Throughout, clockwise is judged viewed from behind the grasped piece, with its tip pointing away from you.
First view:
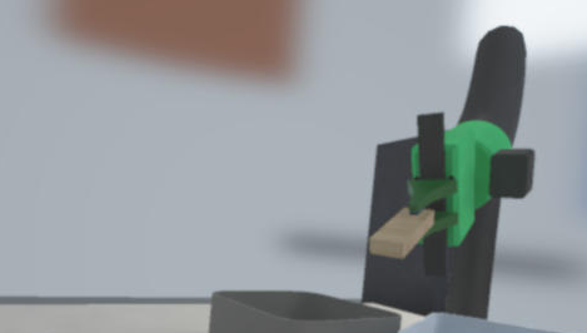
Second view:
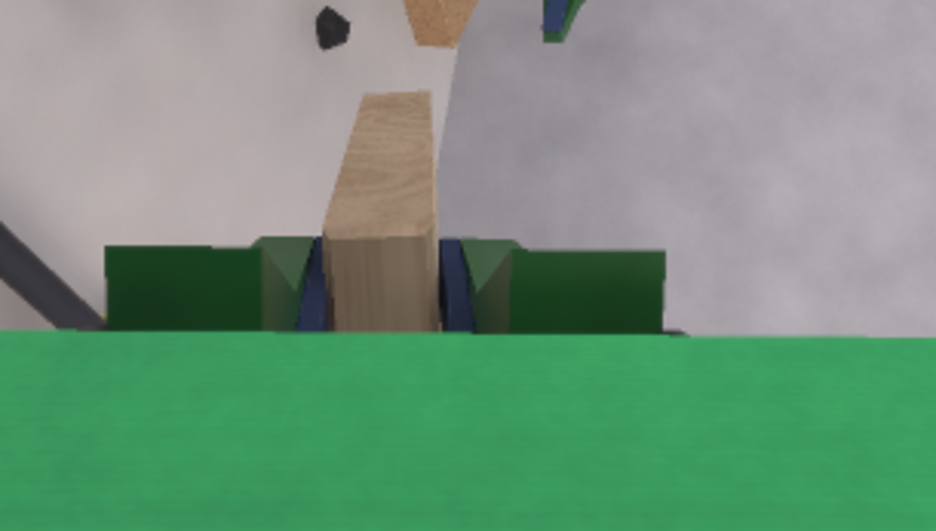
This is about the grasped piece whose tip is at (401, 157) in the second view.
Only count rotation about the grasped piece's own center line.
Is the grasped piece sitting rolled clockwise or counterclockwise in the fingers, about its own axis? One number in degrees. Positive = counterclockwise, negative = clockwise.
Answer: +4
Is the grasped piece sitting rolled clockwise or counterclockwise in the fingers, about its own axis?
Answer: Counterclockwise
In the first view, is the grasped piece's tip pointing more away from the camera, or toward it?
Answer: Toward
